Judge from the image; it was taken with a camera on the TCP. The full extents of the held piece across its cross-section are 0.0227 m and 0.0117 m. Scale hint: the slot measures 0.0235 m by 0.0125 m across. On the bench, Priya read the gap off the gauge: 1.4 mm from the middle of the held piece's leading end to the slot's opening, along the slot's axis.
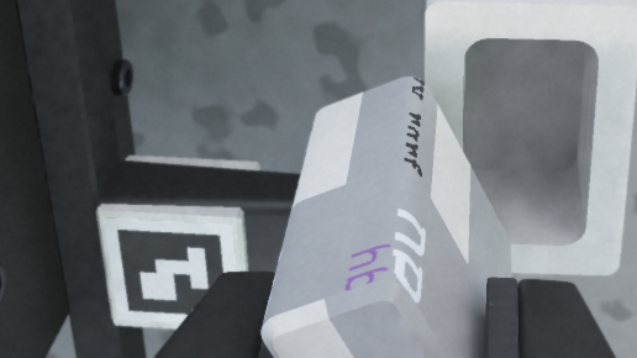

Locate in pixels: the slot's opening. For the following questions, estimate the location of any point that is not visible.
[527, 146]

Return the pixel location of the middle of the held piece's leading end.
[415, 179]

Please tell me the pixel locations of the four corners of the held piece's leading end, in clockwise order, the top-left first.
[322, 112], [415, 77], [504, 243], [415, 273]

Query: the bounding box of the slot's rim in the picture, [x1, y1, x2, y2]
[460, 37, 600, 246]

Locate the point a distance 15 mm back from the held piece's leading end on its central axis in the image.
[405, 281]

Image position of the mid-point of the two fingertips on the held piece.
[398, 291]

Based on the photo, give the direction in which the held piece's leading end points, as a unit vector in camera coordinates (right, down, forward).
[0.03, -0.44, 0.90]

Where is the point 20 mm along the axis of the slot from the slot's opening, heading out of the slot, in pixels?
[534, 282]

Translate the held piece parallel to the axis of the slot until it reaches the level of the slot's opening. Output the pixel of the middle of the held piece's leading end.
[416, 171]

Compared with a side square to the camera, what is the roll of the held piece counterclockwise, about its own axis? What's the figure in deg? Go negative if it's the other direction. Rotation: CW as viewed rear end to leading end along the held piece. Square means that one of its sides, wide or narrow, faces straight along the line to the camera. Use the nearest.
30

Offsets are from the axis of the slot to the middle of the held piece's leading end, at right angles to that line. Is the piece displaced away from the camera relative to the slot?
Yes

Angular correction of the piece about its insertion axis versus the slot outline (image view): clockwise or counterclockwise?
clockwise

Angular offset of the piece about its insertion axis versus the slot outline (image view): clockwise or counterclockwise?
counterclockwise

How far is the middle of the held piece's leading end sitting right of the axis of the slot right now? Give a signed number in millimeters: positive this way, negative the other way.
-10.7

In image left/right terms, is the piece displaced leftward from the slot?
Yes
